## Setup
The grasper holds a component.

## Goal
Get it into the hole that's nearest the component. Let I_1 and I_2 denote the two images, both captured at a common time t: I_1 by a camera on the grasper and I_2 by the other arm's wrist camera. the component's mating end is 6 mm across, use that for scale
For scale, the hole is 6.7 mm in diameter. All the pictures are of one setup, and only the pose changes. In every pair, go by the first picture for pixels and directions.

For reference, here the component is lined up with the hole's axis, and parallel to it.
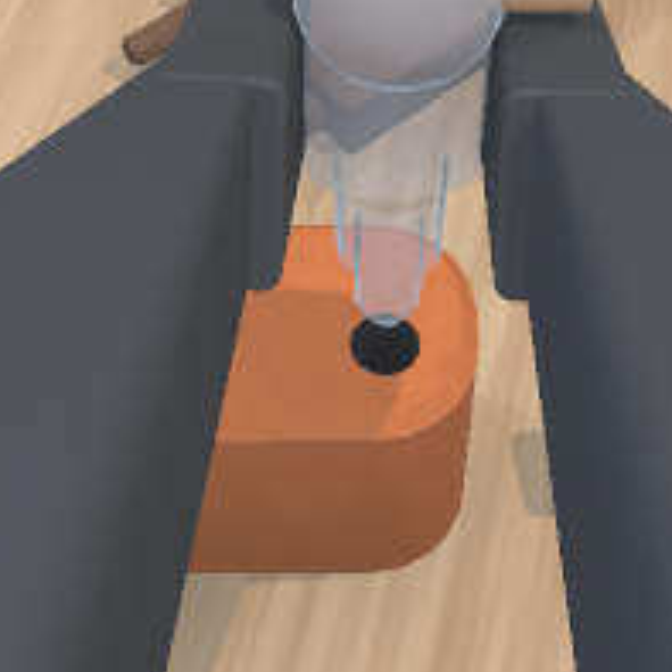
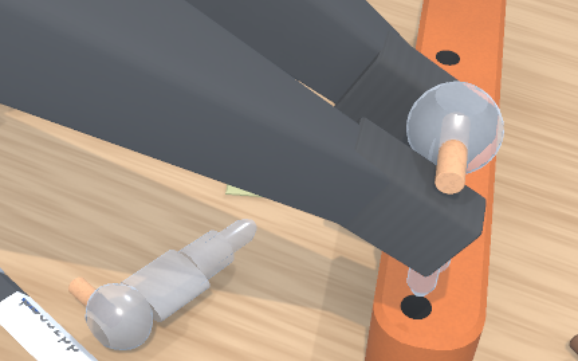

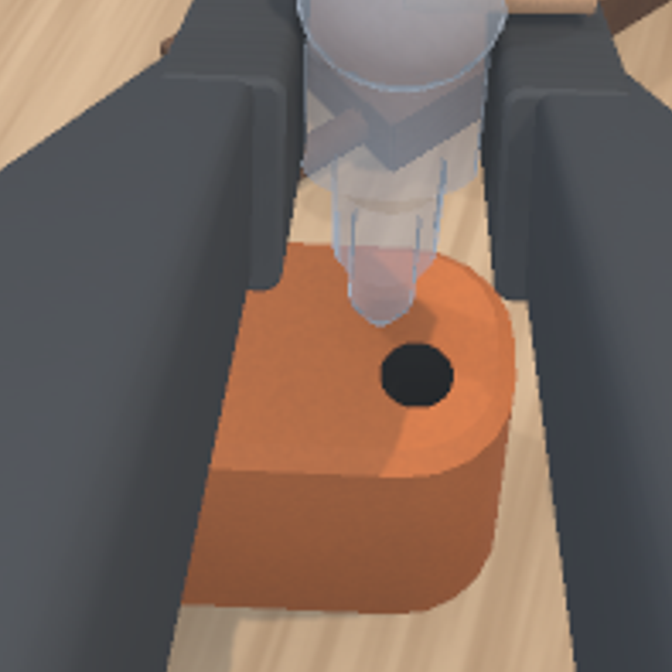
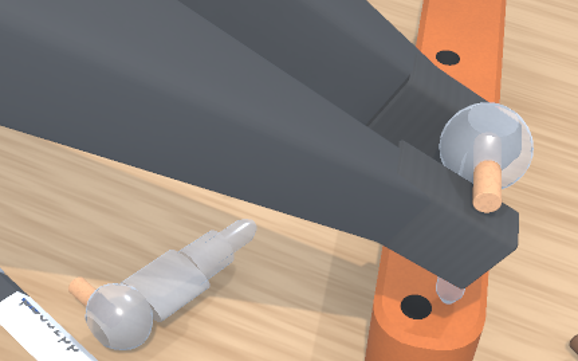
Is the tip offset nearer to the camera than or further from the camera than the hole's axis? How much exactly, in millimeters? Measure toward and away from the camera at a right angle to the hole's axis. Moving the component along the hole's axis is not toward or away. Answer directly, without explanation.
6.4 mm further
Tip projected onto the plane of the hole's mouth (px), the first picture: [380, 312]

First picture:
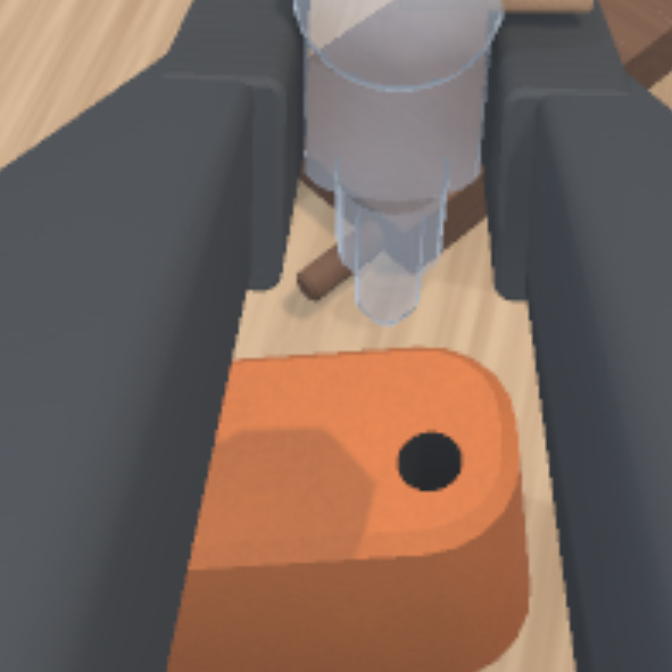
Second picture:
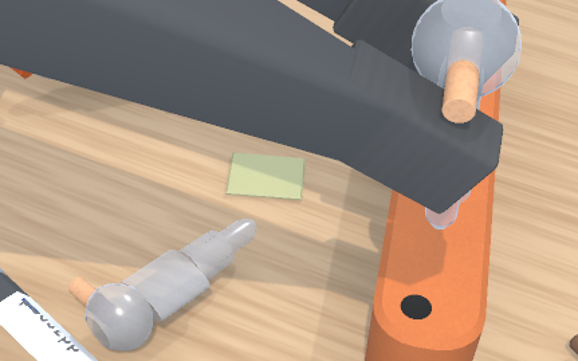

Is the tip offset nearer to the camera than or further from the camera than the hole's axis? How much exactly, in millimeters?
1.3 mm further
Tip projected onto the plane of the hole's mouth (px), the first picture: [408, 453]

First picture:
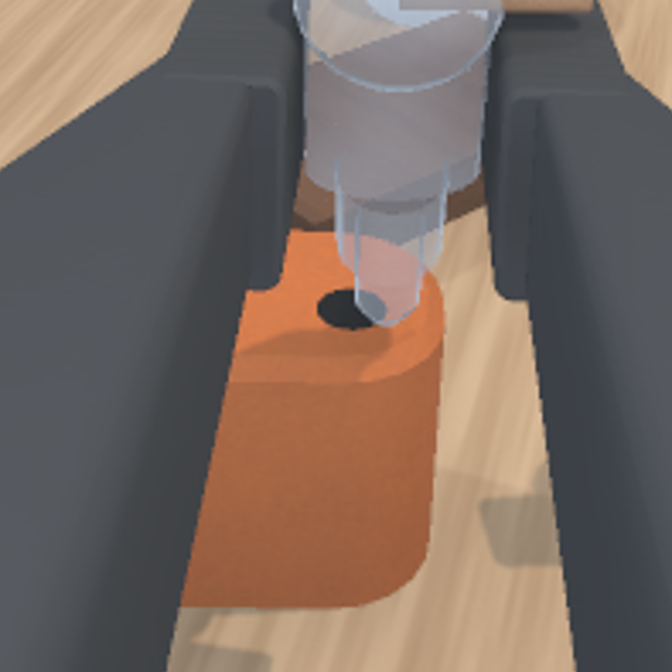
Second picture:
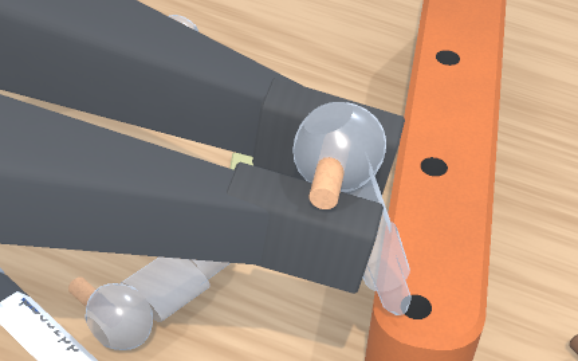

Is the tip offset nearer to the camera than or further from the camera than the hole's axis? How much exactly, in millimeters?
3.2 mm nearer
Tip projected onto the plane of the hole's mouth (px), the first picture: [385, 330]
